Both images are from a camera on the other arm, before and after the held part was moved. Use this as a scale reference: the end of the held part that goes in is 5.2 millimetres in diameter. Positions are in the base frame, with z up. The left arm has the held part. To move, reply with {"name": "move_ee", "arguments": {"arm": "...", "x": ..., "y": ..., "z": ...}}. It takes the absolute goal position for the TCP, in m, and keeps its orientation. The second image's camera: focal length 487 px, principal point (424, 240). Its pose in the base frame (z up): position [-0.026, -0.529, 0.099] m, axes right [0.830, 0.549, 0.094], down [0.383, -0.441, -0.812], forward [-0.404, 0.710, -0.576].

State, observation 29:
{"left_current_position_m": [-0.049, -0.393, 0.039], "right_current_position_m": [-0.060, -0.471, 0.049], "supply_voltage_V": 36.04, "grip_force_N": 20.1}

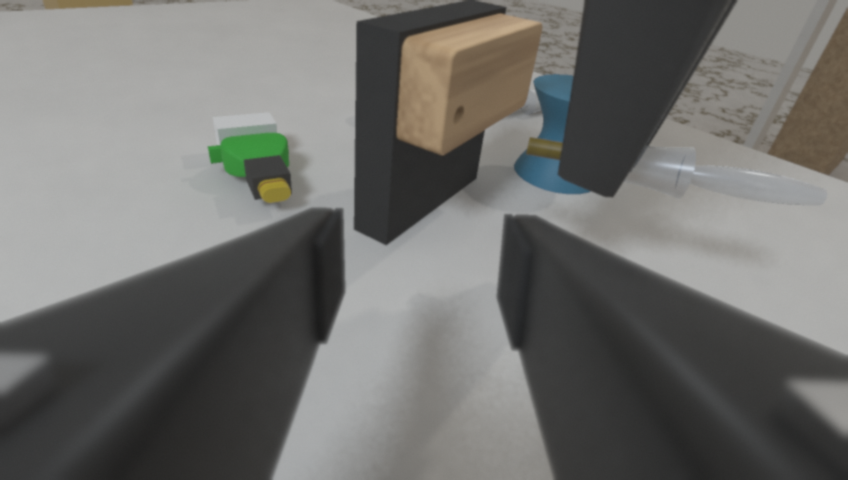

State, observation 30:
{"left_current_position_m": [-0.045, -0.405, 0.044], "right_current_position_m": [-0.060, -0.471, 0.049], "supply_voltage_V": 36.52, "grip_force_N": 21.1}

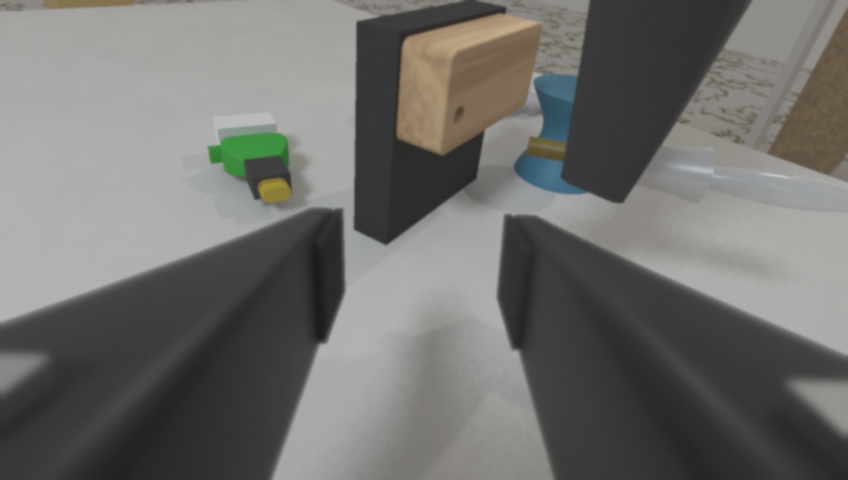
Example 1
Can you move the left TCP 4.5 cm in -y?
{"name": "move_ee", "arguments": {"arm": "left", "x": -0.045, "y": -0.450, "z": 0.044}}
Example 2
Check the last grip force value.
21.1 N
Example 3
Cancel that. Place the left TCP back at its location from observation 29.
{"name": "move_ee", "arguments": {"arm": "left", "x": -0.049, "y": -0.393, "z": 0.039}}
